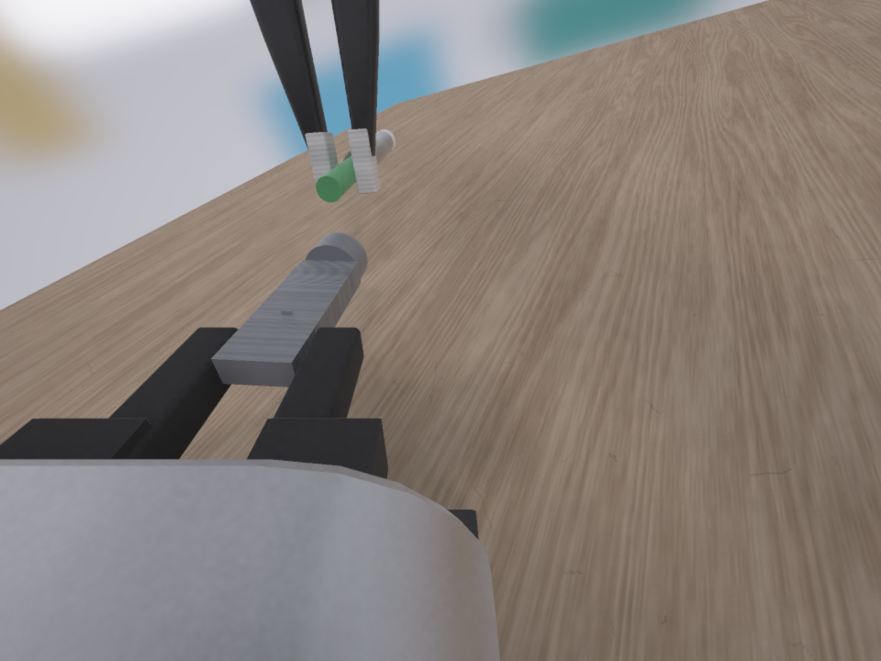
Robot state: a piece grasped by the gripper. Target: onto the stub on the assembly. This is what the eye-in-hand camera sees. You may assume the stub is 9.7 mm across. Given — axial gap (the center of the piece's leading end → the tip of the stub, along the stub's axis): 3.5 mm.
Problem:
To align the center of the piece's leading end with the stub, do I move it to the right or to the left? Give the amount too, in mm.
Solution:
left, 2.1 mm
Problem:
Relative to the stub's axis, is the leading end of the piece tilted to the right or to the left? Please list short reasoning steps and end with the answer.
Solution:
Leading end at (342, 257)
50 mm back along its center line: (292, 324)
If it were straight, that would be at (300, 324)
The difference has a component of 7.9 px to the left
At about 3.31 px/mm, that's 7.9 / 3.31 = 2.4 mm
Its back end leans asin(2.4 / 50) = 3° that way, so its leading end points to the right
So: right
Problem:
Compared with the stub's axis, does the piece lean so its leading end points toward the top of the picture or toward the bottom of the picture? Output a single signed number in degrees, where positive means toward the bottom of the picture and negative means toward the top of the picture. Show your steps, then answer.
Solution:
Leading end at (342, 257)
50 mm back along its center line: (292, 324)
If it were straight, that would be at (300, 324)
The difference has a component of 0.4 px toward the bottom of the picture
At about 2.89 px/mm, that's 0.4 / 2.89 = 0.1 mm
Its back end leans asin(0.1 / 50) = 0° that way
So: 0
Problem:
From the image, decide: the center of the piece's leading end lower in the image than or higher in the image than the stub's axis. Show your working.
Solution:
Leading end at (342, 257), stub at (328, 189)
Gap along the axis ≈ 3.5 mm
Pushed straight on, it lands at (344, 254)
Its miss has a component of 65.2 px toward the bottom of the picture
Scale that way ≈ 2.51 px/mm
Offset = 65.2 / 2.51 = 26.0 mm
So: lower
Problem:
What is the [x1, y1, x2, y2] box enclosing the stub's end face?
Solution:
[315, 176, 341, 202]
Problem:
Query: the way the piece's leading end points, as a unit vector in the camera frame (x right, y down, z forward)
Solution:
[0.07, -0.57, 0.82]
